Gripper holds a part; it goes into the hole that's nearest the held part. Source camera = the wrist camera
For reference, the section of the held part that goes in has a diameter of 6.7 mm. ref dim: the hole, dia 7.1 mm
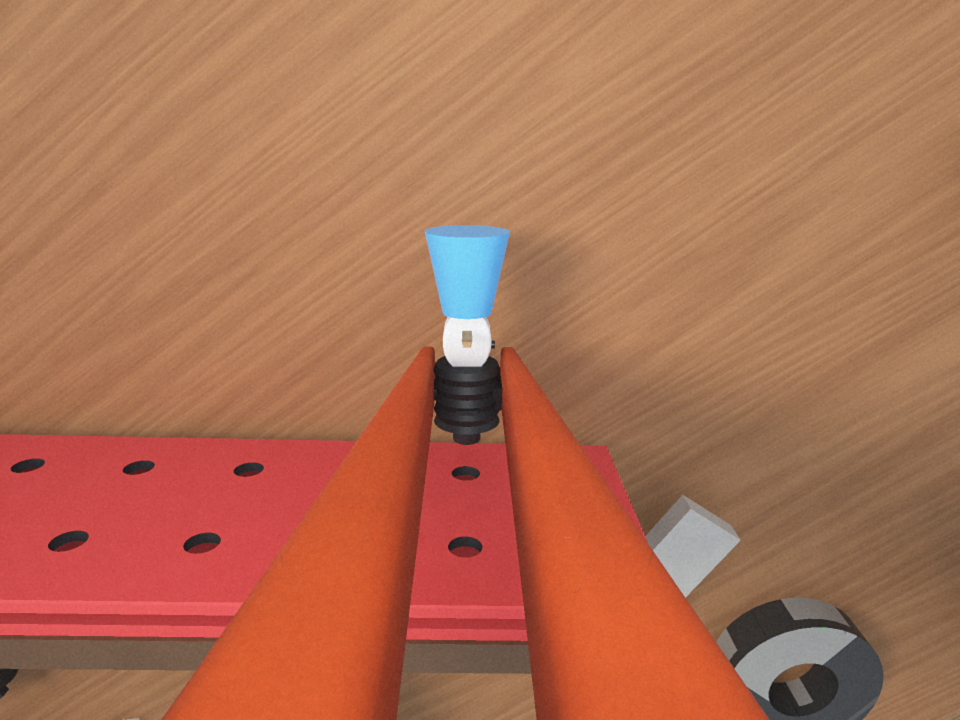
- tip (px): [466, 438]
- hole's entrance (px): [465, 473]
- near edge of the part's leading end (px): [466, 445]
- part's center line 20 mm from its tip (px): [467, 360]
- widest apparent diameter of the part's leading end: 28 px
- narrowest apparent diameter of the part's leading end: 12 px
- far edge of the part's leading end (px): [466, 432]
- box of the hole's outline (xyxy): [451, 466, 480, 480]
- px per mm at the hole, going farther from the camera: 2.0
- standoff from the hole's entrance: 10.2 mm
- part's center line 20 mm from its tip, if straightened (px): [468, 361]
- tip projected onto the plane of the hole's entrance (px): [465, 476]
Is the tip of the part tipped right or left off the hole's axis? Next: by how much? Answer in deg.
1° right
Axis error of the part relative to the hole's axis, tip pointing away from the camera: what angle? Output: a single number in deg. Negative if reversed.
-1
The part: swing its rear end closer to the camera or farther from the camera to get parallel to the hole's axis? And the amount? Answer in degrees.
1° closer
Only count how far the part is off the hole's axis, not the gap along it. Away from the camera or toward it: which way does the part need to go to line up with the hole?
away
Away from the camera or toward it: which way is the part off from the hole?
toward
